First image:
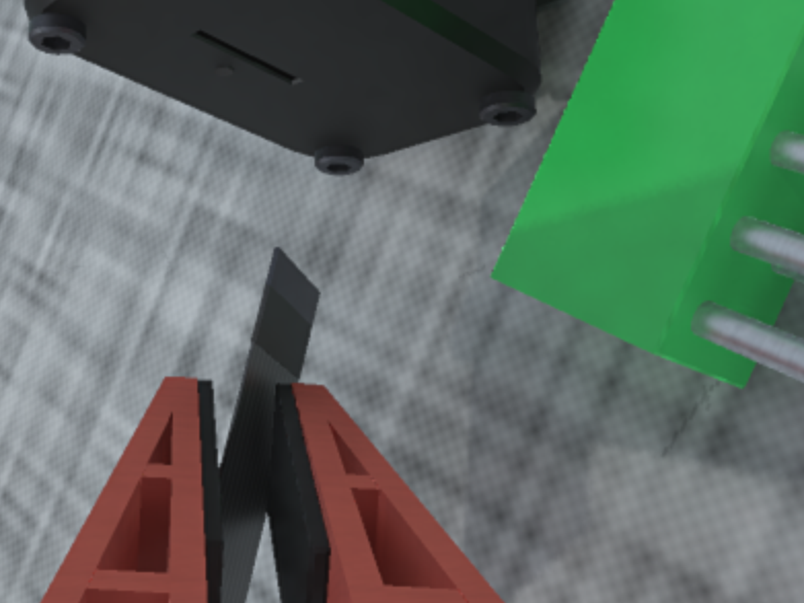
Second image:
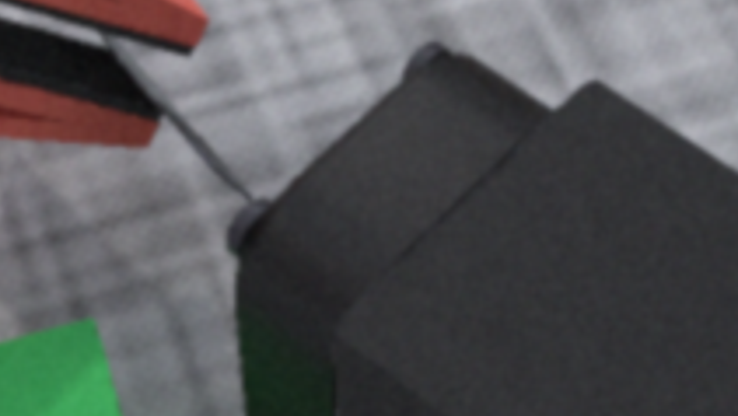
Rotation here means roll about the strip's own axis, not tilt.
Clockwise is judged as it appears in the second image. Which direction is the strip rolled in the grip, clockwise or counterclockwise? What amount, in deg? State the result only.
clockwise, 24 deg

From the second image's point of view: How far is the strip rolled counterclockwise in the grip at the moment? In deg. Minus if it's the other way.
-24

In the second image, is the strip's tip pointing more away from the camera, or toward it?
toward
